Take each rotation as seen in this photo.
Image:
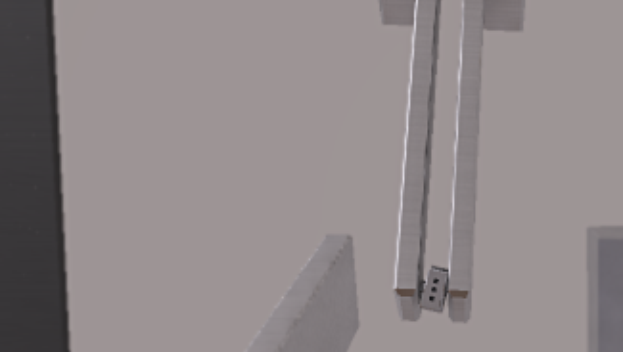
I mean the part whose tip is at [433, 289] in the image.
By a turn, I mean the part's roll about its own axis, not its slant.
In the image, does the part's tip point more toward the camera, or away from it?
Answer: toward
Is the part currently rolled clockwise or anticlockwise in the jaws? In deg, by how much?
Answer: clockwise, 11°
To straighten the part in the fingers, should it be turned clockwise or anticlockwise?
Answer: anticlockwise
